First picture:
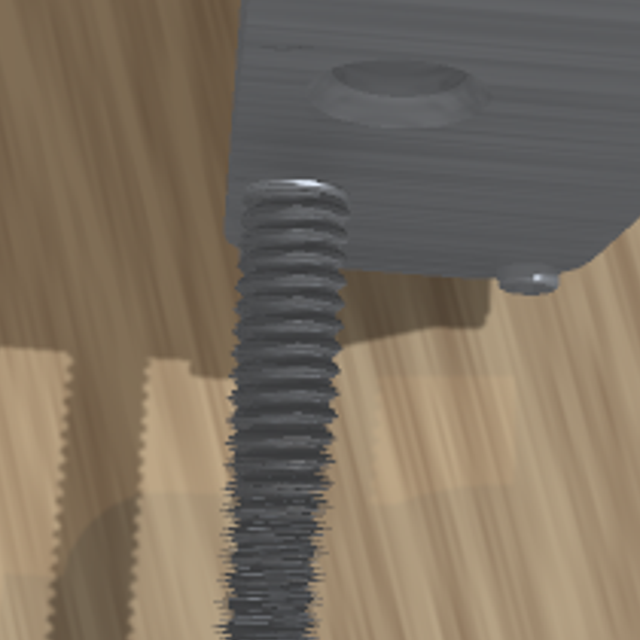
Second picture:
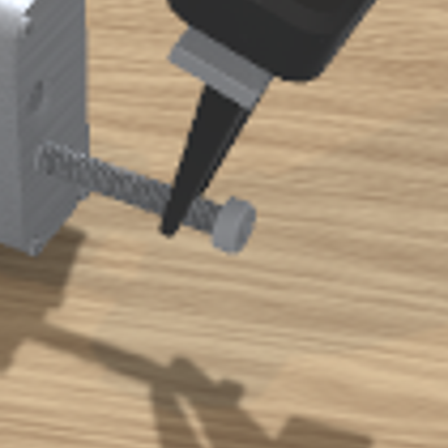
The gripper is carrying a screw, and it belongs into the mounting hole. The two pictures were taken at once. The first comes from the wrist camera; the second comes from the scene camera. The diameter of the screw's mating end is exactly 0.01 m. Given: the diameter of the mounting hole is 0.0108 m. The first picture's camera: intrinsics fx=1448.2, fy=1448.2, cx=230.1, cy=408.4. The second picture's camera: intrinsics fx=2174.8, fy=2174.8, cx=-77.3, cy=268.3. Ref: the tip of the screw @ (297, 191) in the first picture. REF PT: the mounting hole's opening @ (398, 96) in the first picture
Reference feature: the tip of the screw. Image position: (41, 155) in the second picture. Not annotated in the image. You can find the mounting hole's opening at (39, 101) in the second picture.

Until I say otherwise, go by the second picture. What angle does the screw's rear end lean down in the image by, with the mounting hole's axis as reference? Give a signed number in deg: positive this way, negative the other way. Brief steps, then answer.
Tip at (41, 155)
50 mm back along its center line: (193, 211)
If it were straight, that would be at (194, 207)
The difference has a component of 4.0 px down in the image
At about 3.52 px/mm, that's 4.0 / 3.52 = 1.1 mm
Its rear end leans asin(1.1 / 50) = 1° that way, so its tip points up in the image
So: 1
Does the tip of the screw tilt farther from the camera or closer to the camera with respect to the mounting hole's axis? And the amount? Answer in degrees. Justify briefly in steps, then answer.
If it were straight, the screw would be seen about 66° from end-on
It's seen about 67° from end-on
Its rear end leans 67 - 66 = 1° farther from the camera, so its tip points closer to the camera
So: 1° closer
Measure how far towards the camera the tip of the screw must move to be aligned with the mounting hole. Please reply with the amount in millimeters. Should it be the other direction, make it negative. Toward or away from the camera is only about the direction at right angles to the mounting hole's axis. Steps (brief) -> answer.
The second picture: tip at (41, 155), mounting hole at (39, 101)
The first picture: tip at (297, 191), mounting hole at (398, 96)
Let g be the gap along the axis, d the offset away from the second picture's camera, and s the offset downward in the second picture
s ≈ 14.7 mm
In the second picture it looks 5.6 mm out along the axis: 0.91 g + 0.42 d - 0.01 s = 5.6
In the first picture it looks -8.4 mm across the axis (right is positive): 0.64 d - 0.77 s = -8.4
Solving: g = 4.2 mm, d = 4.6 mm
So: 4.6
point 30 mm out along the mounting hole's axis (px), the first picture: (377, 468)
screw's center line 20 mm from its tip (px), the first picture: (282, 414)
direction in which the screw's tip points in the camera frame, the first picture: [0.07, -0.99, 0.12]
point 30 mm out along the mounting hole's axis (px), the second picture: (130, 131)
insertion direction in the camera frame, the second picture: [-0.84, -0.32, 0.44]
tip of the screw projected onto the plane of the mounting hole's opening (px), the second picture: (29, 151)
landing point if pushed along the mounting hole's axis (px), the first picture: (300, 146)
